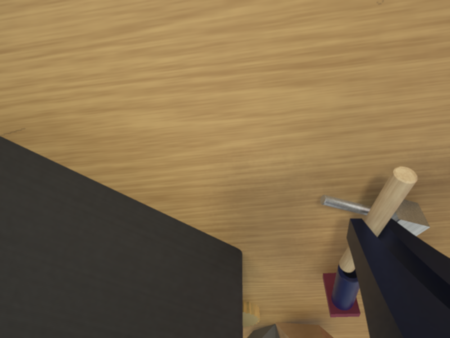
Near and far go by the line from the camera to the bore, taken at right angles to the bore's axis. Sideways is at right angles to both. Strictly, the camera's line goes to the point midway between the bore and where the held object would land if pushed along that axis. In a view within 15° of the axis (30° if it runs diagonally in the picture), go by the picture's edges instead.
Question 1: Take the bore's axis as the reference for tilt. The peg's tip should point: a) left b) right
b
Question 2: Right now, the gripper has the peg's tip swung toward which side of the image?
Left
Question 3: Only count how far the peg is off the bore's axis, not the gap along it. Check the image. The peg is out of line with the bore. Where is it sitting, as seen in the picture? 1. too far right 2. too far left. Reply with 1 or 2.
2
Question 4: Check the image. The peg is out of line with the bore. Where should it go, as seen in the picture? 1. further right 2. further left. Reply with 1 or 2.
1
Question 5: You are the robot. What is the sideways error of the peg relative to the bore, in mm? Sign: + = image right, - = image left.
-2.6 mm
